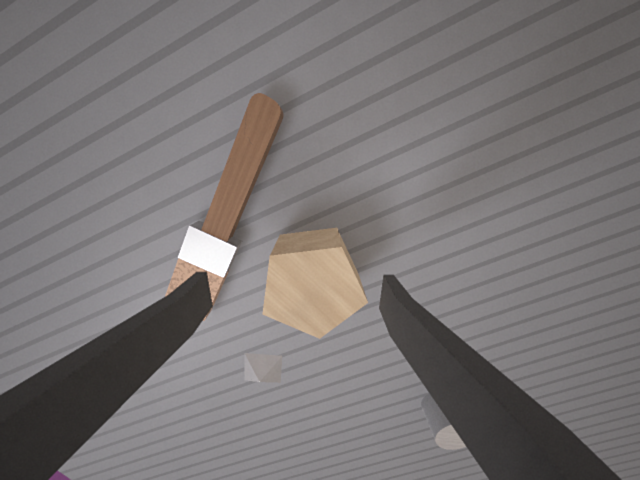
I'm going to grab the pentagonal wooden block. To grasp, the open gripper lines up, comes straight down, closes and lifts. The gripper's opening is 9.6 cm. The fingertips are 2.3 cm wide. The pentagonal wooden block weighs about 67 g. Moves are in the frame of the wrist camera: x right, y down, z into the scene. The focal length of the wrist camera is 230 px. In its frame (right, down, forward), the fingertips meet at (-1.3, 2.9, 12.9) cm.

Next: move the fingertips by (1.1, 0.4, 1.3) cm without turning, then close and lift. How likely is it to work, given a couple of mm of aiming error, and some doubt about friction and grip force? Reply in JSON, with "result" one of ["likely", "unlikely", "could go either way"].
{"result": "could go either way"}

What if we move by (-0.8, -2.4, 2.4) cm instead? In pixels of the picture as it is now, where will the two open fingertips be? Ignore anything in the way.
(215, 246) and (359, 248)

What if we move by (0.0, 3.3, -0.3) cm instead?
(207, 351) and (382, 353)
